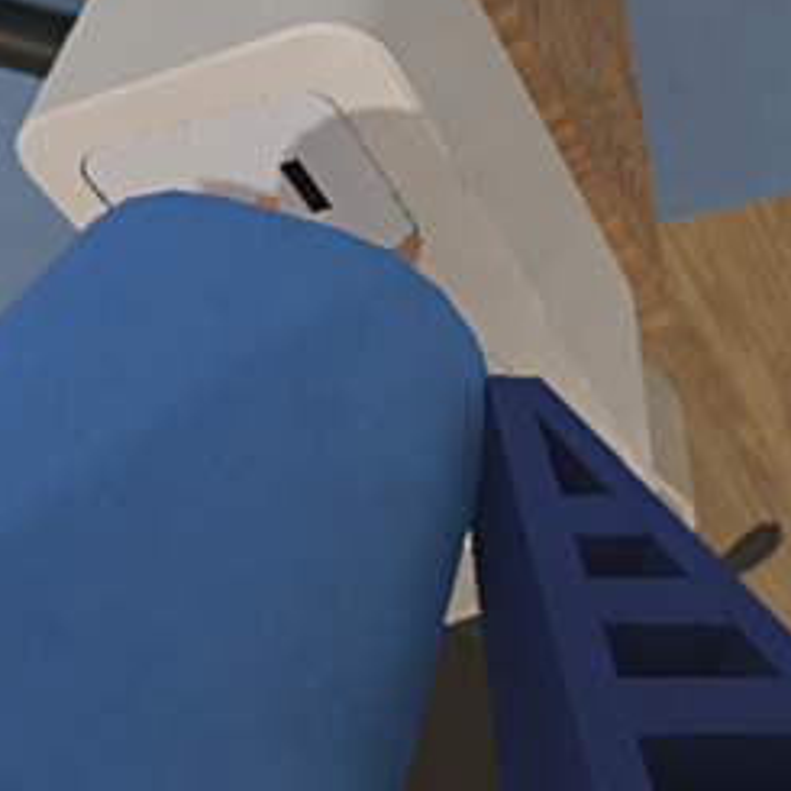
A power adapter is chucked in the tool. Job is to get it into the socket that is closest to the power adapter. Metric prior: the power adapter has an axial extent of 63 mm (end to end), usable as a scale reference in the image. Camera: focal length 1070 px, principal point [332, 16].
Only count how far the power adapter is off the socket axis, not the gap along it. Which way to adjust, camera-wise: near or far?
Far.
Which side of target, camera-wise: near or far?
Near.
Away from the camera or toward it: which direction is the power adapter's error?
Toward the camera.
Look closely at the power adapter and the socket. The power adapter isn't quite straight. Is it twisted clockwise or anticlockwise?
clockwise
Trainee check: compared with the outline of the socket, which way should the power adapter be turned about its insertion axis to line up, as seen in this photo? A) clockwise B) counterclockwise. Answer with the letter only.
B
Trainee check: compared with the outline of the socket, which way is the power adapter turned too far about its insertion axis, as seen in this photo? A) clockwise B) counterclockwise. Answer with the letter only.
A
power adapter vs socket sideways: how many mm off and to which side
8.7 mm, right
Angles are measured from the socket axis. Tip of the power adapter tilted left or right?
Right
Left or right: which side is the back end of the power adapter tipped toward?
Left
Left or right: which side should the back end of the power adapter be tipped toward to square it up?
Right
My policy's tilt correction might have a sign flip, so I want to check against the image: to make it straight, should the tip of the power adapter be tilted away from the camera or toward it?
The tip should be tilted toward the camera.
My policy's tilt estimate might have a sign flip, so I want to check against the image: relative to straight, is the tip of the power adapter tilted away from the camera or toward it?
The tip is tilted away from the camera.
